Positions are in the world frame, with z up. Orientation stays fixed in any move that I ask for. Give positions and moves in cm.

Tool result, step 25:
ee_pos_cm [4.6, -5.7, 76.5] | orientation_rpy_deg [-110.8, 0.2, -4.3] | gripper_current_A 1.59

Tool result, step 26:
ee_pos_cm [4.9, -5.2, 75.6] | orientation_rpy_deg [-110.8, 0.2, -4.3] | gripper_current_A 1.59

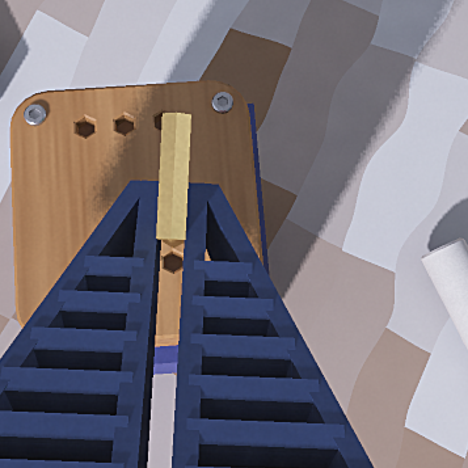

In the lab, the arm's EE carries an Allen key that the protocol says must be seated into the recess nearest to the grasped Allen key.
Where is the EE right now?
[4.9, -5.2, 75.6]

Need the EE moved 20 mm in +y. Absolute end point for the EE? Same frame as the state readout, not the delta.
[4.9, -3.2, 75.6]
